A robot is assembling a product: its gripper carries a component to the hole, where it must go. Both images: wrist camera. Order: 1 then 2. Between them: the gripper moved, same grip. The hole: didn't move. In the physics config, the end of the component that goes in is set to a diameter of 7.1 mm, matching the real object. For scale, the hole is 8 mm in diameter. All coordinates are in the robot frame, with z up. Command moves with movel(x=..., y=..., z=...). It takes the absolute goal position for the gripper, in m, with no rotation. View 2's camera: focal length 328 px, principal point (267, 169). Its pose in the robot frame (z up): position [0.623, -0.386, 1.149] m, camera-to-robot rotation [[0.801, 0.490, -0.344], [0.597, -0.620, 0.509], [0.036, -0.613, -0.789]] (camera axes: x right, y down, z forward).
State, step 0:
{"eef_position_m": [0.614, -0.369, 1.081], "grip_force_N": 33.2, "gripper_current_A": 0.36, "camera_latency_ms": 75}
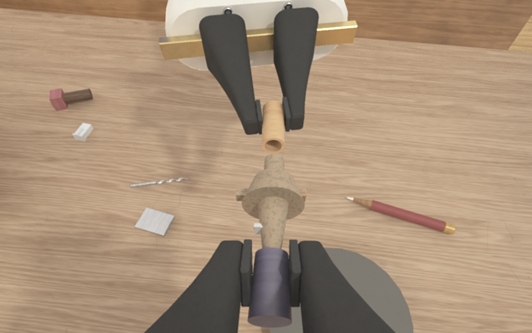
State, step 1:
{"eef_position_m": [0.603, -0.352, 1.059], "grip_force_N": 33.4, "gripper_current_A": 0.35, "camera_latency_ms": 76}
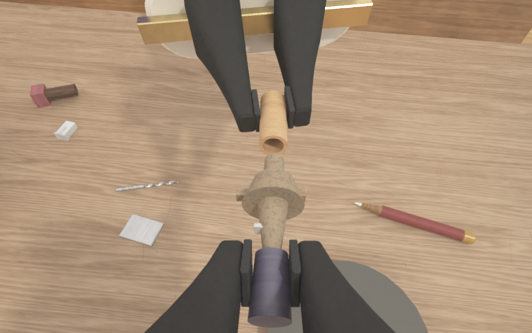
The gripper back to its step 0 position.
movel(x=0.614, y=-0.369, z=1.081)
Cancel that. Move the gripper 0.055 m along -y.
movel(x=0.603, y=-0.407, z=1.059)
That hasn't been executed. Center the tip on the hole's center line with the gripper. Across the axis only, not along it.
movel(x=0.603, y=-0.352, z=1.057)
